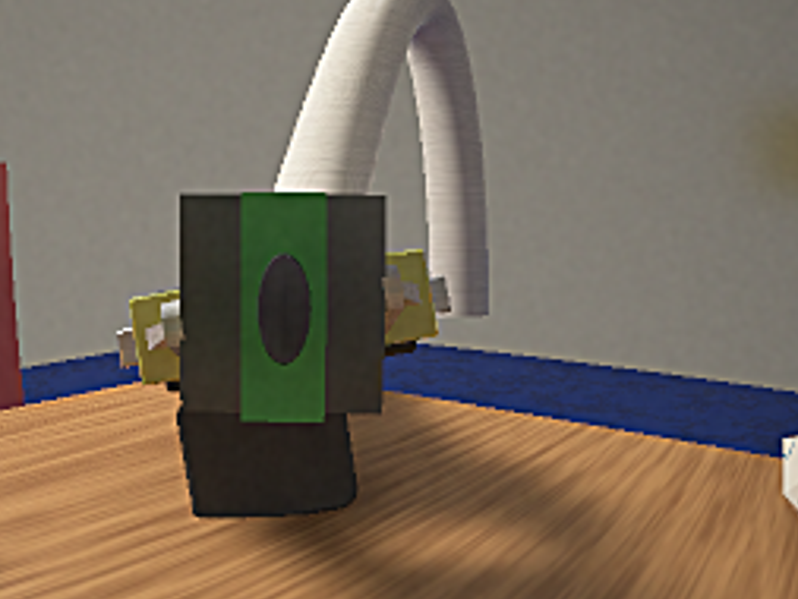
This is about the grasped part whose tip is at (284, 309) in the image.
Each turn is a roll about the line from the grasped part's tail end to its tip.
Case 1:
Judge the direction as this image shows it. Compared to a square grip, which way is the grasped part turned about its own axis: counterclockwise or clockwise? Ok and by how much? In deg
clockwise, 10°

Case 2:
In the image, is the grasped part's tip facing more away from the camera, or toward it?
toward

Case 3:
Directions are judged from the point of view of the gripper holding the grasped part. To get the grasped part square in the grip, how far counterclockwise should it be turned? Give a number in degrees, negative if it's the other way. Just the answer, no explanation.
-10

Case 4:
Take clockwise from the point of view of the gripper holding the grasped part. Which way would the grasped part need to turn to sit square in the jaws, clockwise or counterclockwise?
clockwise

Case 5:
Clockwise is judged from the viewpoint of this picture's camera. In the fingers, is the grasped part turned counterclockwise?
no
